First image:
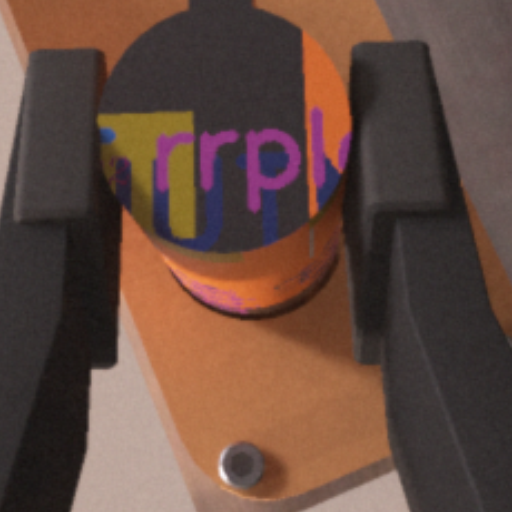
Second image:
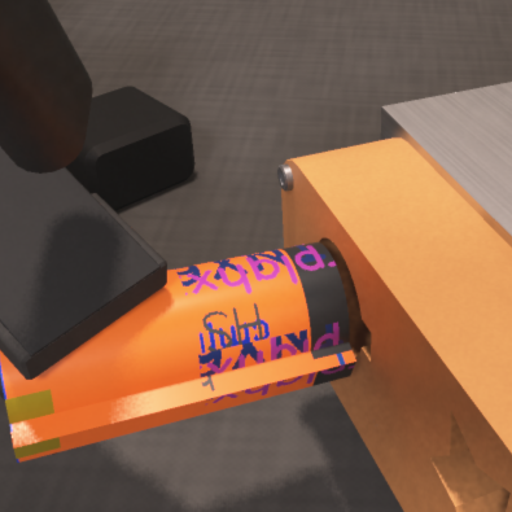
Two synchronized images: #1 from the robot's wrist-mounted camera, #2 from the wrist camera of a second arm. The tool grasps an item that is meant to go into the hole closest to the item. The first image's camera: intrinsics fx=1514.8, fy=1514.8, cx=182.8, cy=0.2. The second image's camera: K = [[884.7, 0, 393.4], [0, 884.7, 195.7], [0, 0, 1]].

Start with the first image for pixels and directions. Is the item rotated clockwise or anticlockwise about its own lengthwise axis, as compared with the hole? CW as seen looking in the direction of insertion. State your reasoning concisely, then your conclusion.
Across its leading end, its midline runs from [160, 224] to [339, 219]
Matched to the hole, that would run from [167, 257] to [332, 186]
So it's rolled about 22° clockwise
=> Clockwise

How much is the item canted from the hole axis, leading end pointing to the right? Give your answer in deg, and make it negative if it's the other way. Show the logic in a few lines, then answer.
Leading end at [249, 222]
50 mm back along its center line: [226, 137]
If it were straight, that would be at [250, 120]
The difference has a component of 24.4 px to the left
At about 11.28 px/mm, that's 24.4 / 11.28 = 2.2 mm
Its rear end leans asin(2.2 / 50) = 3° that way, so its leading end points to the right
=> 3

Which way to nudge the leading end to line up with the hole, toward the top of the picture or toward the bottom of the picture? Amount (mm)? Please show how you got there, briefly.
Leading end at [249, 222], hole at [251, 225]
Gap along the axis ≈ 2.3 mm
Pushed straight in, it lands at [249, 225]
Its miss has a component of 0.5 px toward the top of the picture
Scale that way ≈ 8.19 px/mm
Offset = 0.5 / 8.19 = 0.1 mm
=> Down, 0.1 mm

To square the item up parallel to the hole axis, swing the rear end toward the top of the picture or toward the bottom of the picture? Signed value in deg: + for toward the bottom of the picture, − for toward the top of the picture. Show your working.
Leading end at [249, 222]
50 mm back along its center line: [226, 137]
If it were straight, that would be at [250, 120]
The difference has a component of 17.0 px toward the bottom of the picture
At about 10.99 px/mm, that's 17.0 / 10.99 = 1.5 mm
Its rear end leans asin(1.5 / 50) = 2° that way, so its leading end points toward the top of the picture
=> -2
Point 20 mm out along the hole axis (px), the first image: [252, 193]
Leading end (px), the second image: [326, 300]
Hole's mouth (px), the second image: [337, 297]
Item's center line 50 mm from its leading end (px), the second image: [36, 364]
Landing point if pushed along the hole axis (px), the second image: [338, 297]
